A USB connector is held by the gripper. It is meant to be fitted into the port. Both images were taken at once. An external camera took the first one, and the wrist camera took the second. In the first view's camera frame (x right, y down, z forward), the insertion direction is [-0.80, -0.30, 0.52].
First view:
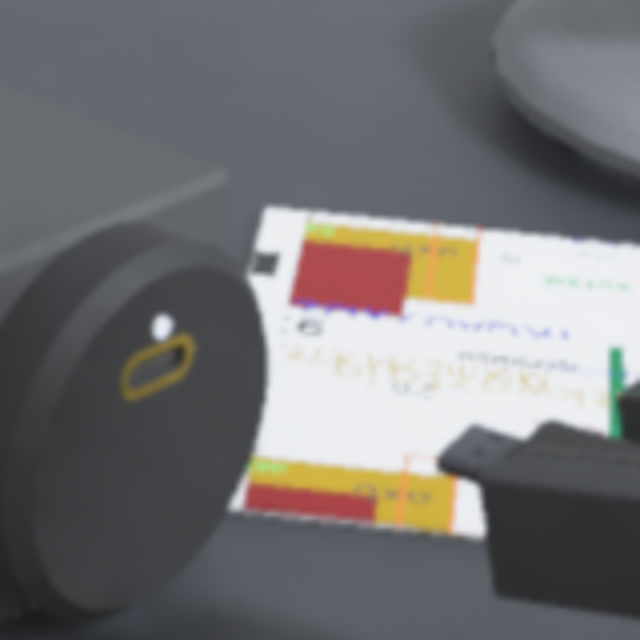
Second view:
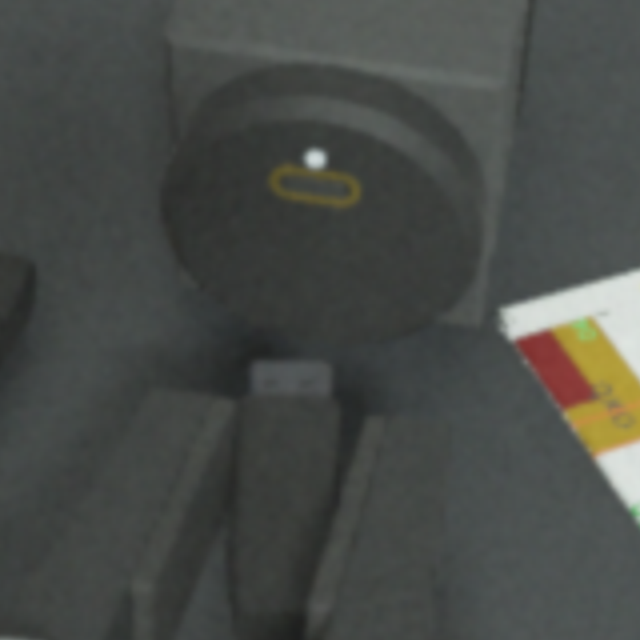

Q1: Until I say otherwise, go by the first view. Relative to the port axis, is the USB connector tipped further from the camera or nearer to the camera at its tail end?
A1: further

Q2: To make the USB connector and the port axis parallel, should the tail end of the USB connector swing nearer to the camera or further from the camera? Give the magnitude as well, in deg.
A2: nearer, 8.2 degrees

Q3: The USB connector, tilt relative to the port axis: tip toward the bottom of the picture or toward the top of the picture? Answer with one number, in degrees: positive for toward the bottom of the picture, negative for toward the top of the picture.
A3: 4.3

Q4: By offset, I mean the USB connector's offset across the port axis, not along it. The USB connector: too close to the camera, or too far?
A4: Too far

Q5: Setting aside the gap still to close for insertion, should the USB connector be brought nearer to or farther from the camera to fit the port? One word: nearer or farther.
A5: nearer
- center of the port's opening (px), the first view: [157, 366]
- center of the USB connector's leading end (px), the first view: [453, 446]
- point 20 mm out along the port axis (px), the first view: [321, 435]
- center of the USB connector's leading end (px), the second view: [289, 368]
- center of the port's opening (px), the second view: [315, 186]
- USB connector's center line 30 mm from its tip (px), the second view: [282, 597]
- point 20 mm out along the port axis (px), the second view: [283, 299]
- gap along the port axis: 32.8 mm
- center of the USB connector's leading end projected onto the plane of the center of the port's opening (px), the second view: [341, 173]
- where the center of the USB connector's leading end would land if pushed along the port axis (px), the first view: [179, 334]

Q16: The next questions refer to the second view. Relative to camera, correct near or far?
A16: Far
